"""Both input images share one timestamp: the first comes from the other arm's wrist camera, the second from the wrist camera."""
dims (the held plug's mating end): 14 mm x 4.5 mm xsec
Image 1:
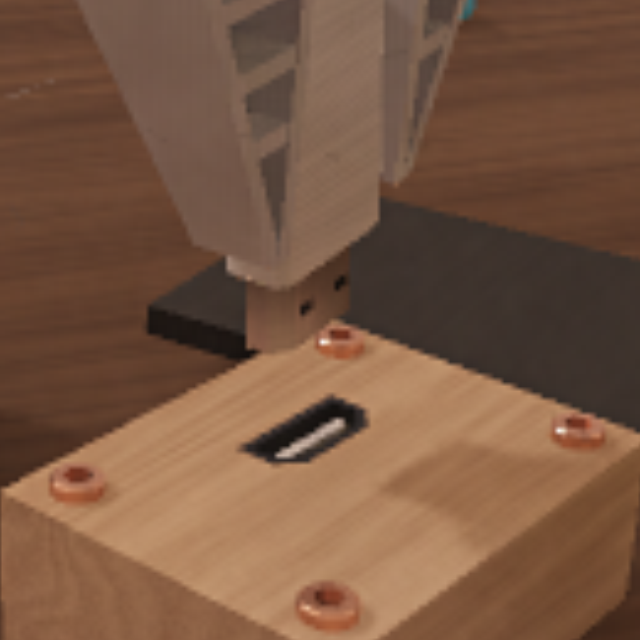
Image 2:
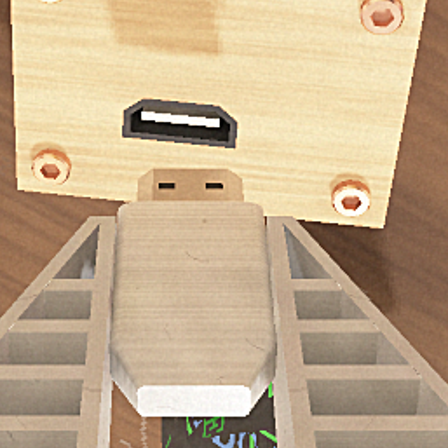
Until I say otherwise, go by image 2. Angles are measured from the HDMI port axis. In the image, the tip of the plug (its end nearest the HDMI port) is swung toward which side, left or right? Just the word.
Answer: left

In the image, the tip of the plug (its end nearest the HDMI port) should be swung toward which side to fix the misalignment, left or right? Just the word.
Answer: right

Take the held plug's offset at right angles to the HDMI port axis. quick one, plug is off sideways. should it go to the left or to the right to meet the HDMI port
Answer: to the left

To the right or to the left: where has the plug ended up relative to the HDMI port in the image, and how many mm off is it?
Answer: To the right, 2.8 mm

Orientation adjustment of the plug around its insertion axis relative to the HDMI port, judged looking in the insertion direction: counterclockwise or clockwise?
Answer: clockwise
